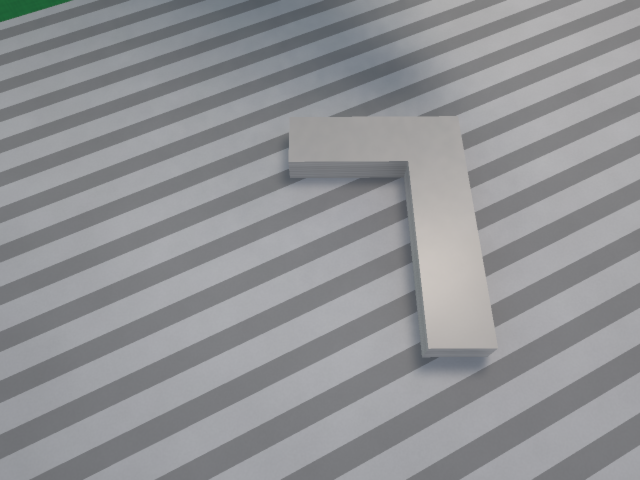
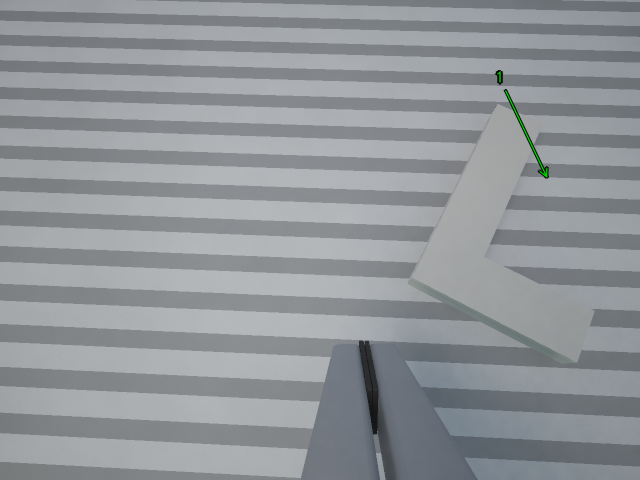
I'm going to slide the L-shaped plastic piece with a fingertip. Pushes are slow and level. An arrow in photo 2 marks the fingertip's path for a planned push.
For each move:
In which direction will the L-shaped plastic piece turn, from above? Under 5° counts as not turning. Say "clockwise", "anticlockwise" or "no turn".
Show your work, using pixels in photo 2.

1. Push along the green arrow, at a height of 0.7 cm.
Center of mass: [491, 234]
Path: [505, 90] to [546, 176]
Looking along the push, its line passes 3.8 cm left of the center of mass.
Pushing on the left turns it clockwise.
Answer: clockwise
